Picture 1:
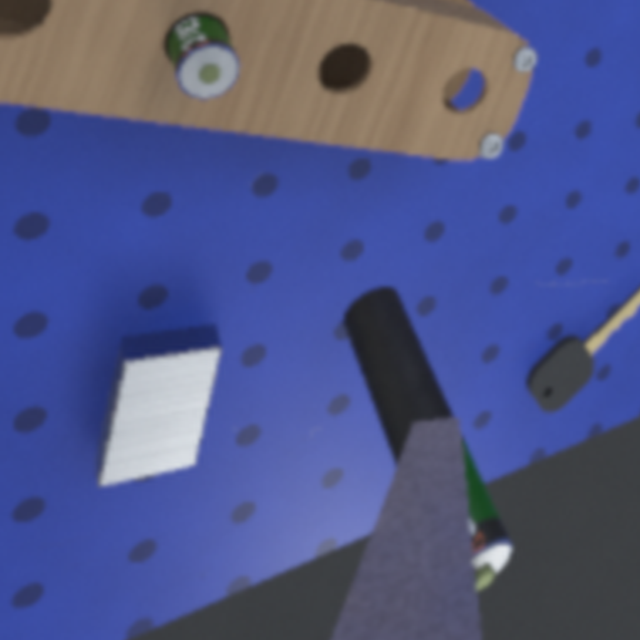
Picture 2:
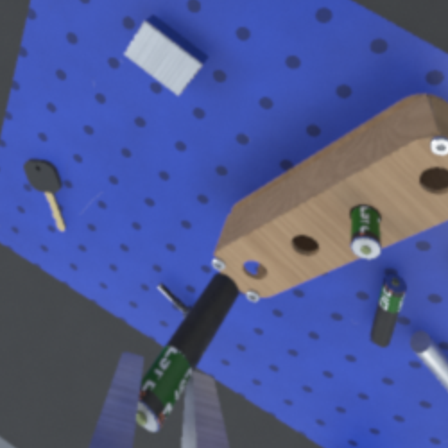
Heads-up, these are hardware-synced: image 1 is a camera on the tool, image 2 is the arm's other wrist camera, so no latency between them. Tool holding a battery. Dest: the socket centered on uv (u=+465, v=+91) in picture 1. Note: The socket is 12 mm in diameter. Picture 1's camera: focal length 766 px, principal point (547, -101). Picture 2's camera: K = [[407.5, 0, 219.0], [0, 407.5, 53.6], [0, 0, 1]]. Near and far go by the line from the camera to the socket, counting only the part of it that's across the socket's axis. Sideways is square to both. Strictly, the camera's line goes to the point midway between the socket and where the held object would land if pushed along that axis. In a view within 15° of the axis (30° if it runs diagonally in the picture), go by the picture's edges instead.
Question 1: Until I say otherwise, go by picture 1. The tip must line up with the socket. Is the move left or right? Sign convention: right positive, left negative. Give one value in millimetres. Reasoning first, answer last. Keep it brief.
Tip at (370, 307), socket at (465, 91)
Gap along the axis ≈ 39.0 mm
Pushed straight in, it lands at (313, 193)
Its miss has a component of 182.4 px left
Scale that way ≈ 4.56 px/mm
Offset = 182.4 / 4.56 = 40.0 mm
=> +40.0

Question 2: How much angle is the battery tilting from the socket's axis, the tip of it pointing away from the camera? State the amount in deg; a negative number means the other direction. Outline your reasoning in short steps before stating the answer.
Tip at (370, 307)
30 mm back along its center line: (438, 471)
If it were straight, that would be at (436, 439)
The difference has a component of 28.8 px away from the camera
At about 4.45 px/mm, that's 28.8 / 4.45 = 6.5 mm
Its tail end leans asin(6.5 / 30) = 13° that way, so its tip points toward the camera
=> -13
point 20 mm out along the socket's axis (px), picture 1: (503, 128)
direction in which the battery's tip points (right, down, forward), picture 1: [-0.51, -0.43, 0.74]
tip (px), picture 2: (226, 284)
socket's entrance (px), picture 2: (254, 270)
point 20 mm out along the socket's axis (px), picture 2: (244, 310)
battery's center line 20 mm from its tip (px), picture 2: (194, 335)
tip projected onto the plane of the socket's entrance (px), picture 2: (251, 203)
